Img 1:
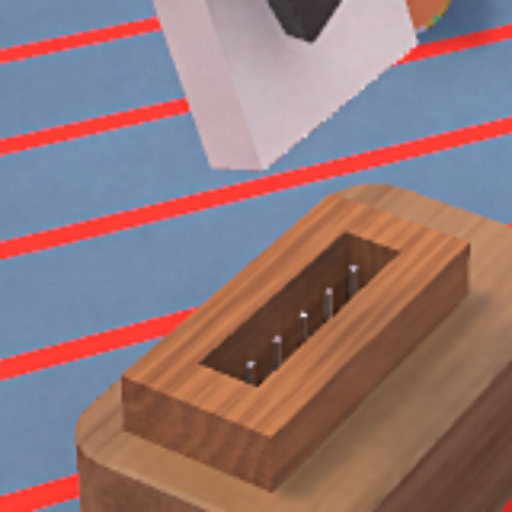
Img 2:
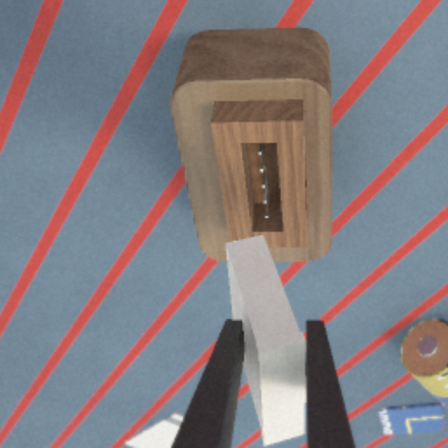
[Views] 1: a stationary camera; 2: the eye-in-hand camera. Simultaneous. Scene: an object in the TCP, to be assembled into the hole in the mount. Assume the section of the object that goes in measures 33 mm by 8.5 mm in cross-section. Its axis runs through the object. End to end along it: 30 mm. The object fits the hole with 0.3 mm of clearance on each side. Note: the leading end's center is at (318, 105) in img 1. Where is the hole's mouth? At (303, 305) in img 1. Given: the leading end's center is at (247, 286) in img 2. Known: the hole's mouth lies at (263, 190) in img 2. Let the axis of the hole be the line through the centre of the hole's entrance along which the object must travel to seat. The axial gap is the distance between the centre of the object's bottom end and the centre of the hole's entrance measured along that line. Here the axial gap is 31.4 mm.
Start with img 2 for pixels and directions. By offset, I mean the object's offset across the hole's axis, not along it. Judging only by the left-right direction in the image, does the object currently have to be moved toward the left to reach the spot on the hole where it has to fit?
No
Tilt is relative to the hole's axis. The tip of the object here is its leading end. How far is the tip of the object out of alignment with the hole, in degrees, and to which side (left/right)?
18.1 degrees, left
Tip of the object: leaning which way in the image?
Left
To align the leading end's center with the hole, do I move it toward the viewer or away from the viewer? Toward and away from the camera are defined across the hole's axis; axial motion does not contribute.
Toward
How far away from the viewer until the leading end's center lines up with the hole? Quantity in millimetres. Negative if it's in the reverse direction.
-1.2
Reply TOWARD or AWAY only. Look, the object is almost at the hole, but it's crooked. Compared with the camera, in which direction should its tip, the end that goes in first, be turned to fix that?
TOWARD
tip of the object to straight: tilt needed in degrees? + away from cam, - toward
-4.3°
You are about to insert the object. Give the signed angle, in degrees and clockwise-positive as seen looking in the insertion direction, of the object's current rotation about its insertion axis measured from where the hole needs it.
+2.6°
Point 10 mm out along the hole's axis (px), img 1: (302, 243)
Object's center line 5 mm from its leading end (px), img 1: (307, 70)
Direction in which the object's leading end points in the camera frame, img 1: [0.25, 0.91, 0.33]
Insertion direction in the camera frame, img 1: [-0.05, 0.89, 0.46]
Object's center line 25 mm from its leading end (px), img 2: (277, 377)
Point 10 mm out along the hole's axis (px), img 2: (261, 217)
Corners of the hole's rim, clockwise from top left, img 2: (240, 143), (276, 142), (283, 231), (251, 232)
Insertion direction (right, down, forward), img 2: [0.03, -0.66, 0.75]
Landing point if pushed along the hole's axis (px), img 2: (255, 193)
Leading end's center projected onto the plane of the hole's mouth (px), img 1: (321, 307)
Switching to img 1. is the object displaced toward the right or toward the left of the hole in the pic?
toward the right
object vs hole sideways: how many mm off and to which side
2.3 mm, right
